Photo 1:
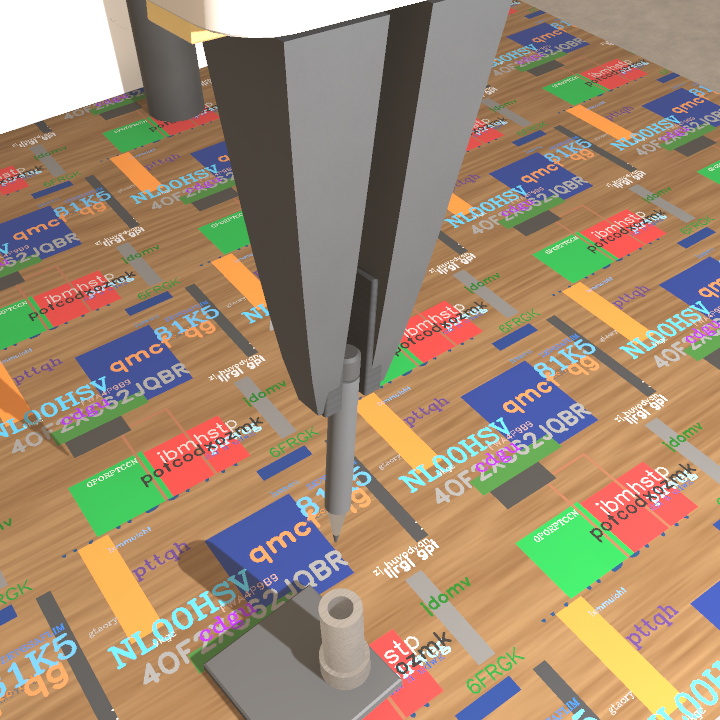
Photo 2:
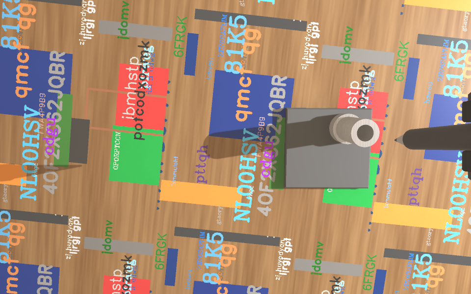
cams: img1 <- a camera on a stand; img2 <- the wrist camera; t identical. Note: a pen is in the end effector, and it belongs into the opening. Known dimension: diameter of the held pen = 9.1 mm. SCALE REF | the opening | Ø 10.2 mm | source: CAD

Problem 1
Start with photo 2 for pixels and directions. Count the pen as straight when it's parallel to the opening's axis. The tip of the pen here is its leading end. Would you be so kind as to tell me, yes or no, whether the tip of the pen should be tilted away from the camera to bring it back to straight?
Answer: No

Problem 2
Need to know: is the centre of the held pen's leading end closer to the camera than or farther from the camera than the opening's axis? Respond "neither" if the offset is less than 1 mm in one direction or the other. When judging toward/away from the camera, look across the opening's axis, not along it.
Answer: neither
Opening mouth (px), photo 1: (340,607)
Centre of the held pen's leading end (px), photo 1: (335,541)
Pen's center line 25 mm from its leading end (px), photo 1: (338,493)
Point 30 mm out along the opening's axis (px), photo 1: (336,563)
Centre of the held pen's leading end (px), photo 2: (395,140)
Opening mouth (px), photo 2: (365,133)
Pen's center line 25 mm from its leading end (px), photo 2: (418,139)
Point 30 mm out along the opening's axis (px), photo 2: (384,137)
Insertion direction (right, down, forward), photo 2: [-0.01, -0.11, 0.99]
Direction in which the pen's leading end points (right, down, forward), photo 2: [0.00, 0.00, 1.00]
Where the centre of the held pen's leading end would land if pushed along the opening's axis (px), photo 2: (365,133)
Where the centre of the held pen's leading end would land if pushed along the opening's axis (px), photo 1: (341,608)

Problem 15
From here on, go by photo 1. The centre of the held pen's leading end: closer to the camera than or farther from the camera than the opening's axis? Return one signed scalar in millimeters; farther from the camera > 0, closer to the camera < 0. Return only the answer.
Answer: -0.2
